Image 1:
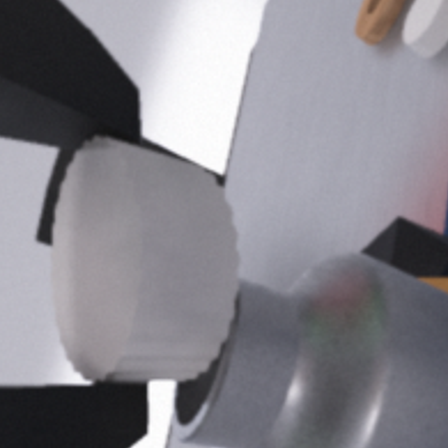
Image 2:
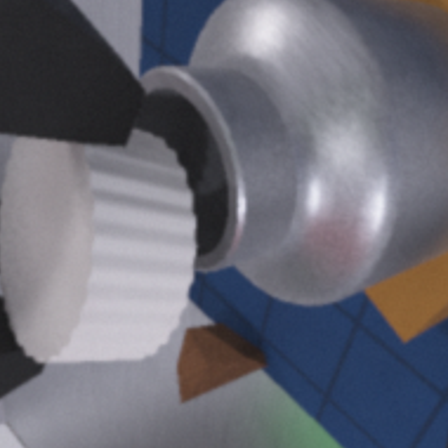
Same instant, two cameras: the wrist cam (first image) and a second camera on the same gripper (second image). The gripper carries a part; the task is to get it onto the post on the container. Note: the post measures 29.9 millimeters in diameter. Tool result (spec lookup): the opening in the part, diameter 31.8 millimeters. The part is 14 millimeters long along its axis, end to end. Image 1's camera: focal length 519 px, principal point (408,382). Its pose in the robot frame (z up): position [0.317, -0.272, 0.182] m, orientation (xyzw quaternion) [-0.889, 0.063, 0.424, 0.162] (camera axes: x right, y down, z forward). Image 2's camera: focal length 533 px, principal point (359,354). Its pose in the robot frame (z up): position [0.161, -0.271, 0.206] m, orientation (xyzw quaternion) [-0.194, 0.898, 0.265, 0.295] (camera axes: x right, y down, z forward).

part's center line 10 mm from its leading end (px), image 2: (67,240)
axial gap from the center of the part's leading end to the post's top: 6 mm
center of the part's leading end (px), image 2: (133,248)
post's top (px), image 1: (200,355)
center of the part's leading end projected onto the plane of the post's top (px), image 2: (167,240)
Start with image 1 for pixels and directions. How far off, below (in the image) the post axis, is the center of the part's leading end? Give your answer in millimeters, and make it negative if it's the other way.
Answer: -12
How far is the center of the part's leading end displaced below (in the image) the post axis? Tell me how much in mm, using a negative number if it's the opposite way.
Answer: -12
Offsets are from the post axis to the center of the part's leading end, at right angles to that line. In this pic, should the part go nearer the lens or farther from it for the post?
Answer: Nearer
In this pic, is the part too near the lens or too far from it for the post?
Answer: Too far
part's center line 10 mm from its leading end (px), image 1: (116,266)
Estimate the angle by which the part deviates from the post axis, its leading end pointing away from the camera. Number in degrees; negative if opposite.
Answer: 15.4
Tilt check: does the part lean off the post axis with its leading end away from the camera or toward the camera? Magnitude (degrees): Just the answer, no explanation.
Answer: 15.4° away
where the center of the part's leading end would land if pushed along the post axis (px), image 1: (217,287)
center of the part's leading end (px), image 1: (180,275)
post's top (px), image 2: (177,177)
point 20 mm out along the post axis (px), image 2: (41,198)
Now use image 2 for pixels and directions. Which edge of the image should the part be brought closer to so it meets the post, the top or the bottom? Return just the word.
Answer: top
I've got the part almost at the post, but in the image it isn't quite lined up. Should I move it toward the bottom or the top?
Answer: top
